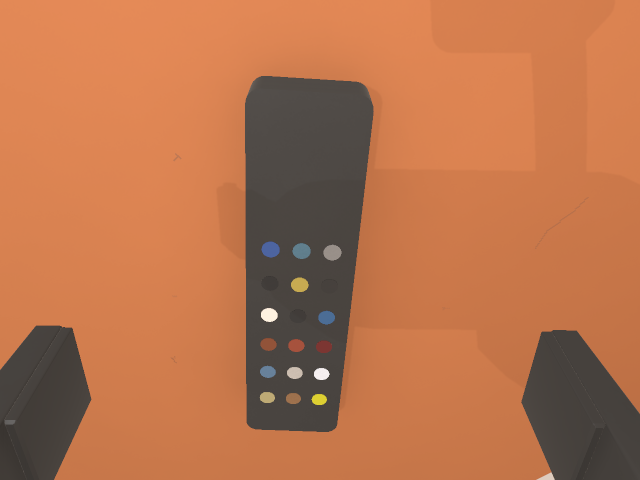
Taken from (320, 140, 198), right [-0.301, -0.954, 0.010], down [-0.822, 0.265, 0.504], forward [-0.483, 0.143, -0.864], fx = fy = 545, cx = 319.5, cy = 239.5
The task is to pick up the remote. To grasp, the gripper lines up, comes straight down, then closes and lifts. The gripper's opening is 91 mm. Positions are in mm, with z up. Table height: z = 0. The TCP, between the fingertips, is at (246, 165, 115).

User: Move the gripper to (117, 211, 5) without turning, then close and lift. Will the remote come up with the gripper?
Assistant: Yes

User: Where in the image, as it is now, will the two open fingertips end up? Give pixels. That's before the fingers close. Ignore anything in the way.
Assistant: (212, 414) and (392, 415)

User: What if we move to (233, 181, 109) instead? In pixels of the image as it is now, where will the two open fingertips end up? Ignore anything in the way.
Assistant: (61, 404) and (459, 406)

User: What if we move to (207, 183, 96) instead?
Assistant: (124, 433) and (457, 435)

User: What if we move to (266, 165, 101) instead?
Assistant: (60, 248) and (496, 253)

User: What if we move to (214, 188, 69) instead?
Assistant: (125, 352) and (417, 354)
